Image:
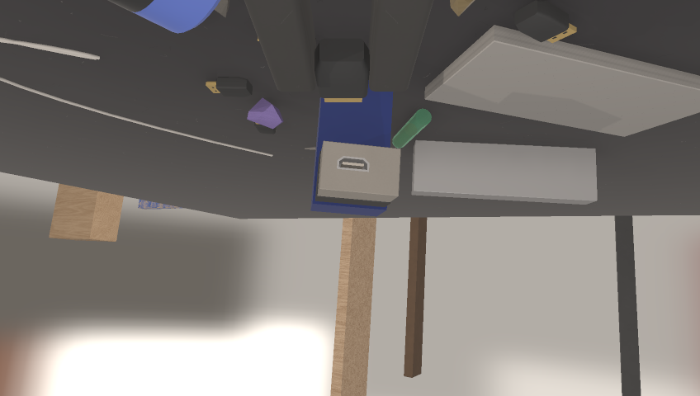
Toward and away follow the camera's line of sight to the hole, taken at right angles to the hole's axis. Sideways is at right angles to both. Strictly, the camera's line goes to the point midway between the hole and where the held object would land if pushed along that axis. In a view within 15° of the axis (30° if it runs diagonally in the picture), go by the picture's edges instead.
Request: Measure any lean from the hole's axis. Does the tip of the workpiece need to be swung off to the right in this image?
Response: No.
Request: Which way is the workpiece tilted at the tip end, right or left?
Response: Right
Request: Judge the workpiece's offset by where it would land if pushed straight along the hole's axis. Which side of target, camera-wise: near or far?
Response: Far.
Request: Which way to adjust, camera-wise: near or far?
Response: Near.
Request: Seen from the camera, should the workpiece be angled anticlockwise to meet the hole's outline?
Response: No
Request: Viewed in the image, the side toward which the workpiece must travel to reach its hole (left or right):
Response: Right
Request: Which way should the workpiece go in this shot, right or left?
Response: It should go right.
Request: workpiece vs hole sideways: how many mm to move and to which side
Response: 14.9 mm, right
